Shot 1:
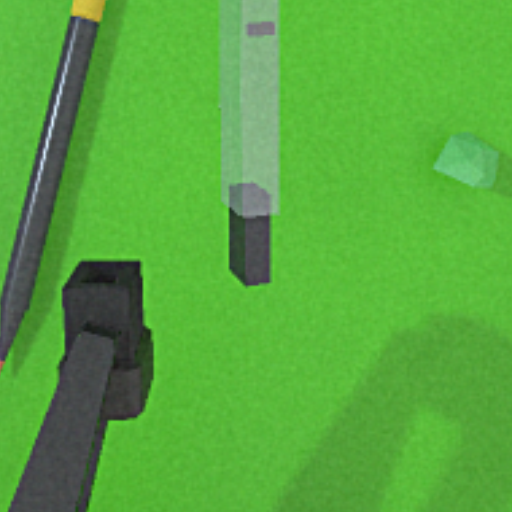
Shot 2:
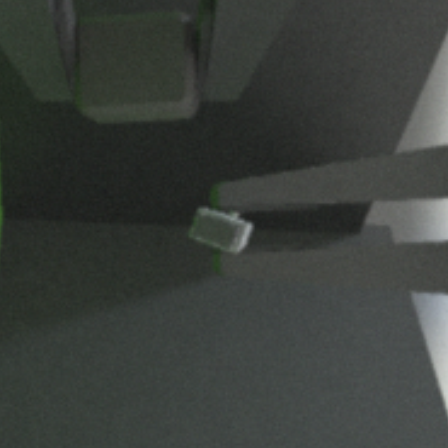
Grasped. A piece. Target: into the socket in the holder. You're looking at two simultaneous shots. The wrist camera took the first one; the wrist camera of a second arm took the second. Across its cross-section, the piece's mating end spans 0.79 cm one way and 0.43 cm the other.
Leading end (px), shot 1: [249, 277]
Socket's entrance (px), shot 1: [103, 273]
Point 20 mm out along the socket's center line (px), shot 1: [97, 162]
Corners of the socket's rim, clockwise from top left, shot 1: [92, 264], [122, 264], [114, 281], [82, 282]
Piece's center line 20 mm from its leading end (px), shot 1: [249, 158]
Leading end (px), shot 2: [214, 231]
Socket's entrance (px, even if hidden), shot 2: [151, 87]
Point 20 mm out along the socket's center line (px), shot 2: [163, 103]
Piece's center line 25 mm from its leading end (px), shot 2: [221, 230]
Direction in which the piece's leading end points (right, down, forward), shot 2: [-0.13, 0.10, -0.99]
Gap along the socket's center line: 2.7 mm
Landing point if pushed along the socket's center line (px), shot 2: [213, 231]
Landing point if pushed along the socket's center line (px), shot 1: [249, 292]

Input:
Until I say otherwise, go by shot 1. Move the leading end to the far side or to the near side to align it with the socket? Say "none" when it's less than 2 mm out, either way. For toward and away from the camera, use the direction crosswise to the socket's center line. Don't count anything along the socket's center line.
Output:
Far side

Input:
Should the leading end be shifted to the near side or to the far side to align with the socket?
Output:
Far side

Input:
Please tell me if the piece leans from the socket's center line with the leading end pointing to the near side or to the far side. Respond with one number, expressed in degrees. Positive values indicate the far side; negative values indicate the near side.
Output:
+1

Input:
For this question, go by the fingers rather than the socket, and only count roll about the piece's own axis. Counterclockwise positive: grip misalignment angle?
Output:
+22°

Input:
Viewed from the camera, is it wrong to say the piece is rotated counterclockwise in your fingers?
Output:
No

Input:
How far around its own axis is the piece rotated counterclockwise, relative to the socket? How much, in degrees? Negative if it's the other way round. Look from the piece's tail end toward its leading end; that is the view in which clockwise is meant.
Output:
+22

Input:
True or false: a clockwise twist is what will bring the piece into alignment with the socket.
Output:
True

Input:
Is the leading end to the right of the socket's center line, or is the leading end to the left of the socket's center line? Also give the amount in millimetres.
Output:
24.7 mm right

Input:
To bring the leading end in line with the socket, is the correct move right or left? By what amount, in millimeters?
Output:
24.7 mm left

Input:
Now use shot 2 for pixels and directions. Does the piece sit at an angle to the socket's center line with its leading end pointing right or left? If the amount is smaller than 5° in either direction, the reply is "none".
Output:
none
